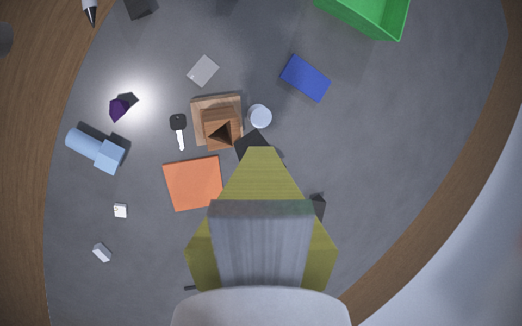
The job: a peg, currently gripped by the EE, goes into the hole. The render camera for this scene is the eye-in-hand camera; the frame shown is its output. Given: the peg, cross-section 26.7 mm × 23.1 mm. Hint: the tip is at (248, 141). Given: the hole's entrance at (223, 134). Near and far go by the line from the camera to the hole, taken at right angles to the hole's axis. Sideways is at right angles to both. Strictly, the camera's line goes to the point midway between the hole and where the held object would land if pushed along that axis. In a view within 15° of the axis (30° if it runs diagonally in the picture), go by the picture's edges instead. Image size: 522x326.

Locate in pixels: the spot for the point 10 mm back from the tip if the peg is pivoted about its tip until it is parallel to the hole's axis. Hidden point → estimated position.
(251, 145)
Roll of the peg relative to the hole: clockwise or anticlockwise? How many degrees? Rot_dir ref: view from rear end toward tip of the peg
clockwise, 3°
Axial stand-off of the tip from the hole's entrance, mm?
Hard to tell at this size: roughly 0 to 14 mm. A closer look would help.
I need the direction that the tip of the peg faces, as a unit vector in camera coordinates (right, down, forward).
[-0.22, -0.40, 0.89]
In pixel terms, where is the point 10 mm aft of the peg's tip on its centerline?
(250, 145)
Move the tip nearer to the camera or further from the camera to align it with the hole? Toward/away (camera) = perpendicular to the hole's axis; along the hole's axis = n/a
nearer
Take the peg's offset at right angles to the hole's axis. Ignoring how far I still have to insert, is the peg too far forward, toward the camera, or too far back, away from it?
It's too far back.
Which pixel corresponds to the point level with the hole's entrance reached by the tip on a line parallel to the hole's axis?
(247, 140)
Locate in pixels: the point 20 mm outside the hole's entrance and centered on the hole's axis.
(226, 142)
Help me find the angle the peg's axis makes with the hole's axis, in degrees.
5°
